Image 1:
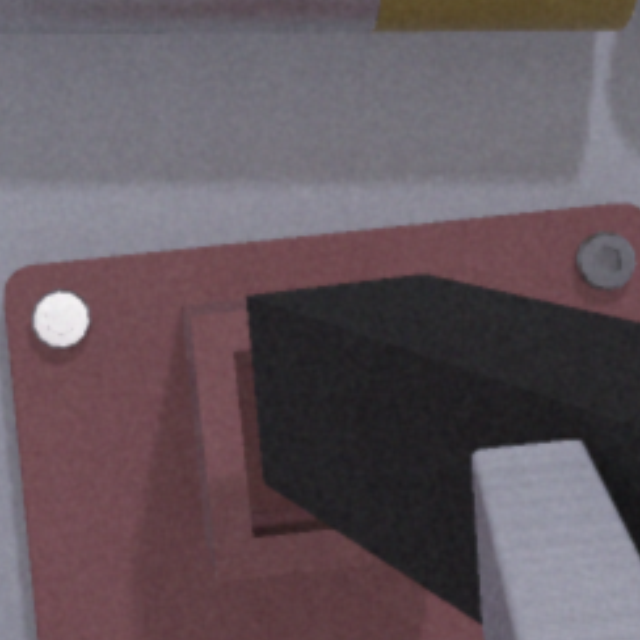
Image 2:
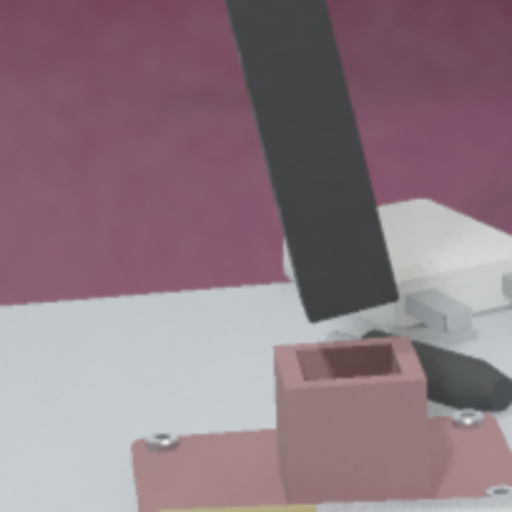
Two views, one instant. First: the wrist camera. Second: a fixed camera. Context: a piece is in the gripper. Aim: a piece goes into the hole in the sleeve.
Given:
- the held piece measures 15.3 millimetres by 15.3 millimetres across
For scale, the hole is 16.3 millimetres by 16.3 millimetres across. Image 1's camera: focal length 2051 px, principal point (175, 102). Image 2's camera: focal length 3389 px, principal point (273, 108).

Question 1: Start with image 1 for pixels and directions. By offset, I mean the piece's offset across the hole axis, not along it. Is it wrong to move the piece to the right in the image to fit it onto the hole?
No

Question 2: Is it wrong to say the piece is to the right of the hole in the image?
Yes

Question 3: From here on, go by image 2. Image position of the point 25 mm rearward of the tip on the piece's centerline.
(313, 157)

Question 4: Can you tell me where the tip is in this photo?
(350, 303)

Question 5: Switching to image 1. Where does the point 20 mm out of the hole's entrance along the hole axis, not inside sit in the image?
(364, 461)

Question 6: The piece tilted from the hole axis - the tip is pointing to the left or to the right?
Left

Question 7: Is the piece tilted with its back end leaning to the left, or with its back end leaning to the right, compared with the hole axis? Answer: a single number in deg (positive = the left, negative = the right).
-12

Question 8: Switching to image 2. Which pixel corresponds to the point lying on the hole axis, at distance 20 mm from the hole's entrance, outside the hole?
(343, 246)

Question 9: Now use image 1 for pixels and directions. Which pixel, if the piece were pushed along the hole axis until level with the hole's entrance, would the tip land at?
(326, 366)

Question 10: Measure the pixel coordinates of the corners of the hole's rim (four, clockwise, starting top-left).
(233, 351), (417, 331), (437, 517), (253, 538)

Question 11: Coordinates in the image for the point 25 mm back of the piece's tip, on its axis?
(453, 422)

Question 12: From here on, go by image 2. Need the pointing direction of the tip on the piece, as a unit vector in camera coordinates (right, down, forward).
[0.24, 0.95, 0.18]

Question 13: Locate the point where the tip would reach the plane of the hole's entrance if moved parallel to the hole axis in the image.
(353, 373)

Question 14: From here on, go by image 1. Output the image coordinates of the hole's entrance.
(335, 434)

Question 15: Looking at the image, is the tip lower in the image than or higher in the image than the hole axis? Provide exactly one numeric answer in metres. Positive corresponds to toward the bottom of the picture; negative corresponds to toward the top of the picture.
-0.0060

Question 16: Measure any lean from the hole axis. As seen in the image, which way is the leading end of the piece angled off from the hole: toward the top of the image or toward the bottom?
top

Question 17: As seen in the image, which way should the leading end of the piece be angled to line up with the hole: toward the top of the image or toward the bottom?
bottom

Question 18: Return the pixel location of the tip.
(342, 376)

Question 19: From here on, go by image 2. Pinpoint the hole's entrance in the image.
(348, 362)

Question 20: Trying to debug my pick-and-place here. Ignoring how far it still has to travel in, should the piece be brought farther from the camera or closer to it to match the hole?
Farther

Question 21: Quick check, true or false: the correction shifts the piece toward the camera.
False
